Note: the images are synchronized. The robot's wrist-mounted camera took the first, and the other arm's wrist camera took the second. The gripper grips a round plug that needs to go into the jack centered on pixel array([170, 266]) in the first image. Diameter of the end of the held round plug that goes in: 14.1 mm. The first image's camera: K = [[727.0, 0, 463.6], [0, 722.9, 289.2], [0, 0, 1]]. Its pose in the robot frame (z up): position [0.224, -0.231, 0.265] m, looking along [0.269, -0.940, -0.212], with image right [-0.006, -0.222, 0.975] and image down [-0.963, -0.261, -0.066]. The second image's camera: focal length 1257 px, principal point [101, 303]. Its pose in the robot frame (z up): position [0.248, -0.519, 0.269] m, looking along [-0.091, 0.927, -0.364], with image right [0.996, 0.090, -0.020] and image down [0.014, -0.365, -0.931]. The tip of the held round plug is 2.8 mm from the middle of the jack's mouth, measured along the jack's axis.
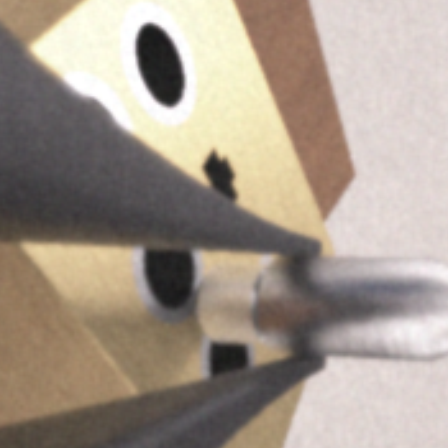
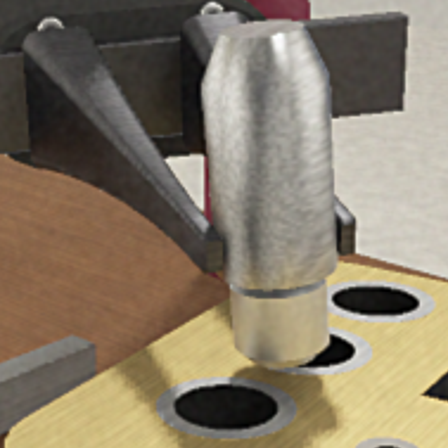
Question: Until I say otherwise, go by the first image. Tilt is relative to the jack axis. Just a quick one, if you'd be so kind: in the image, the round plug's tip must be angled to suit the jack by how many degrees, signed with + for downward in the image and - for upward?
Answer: +5°
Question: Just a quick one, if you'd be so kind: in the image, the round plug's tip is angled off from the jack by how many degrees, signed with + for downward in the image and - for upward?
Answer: -5°
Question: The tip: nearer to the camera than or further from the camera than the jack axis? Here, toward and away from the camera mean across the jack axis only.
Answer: Further
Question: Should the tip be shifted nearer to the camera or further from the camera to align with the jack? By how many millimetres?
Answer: Nearer, 7 mm
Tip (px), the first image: [210, 302]
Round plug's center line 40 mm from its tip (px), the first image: [425, 309]
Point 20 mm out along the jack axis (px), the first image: [278, 257]
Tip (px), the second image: [282, 353]
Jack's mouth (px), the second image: [307, 348]
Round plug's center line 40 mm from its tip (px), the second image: [265, 91]
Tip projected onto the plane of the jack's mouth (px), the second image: [281, 370]
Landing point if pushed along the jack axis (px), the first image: [196, 303]
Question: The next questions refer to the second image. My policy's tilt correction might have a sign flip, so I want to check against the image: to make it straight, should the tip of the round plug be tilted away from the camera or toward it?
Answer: The tip should be tilted toward the camera.
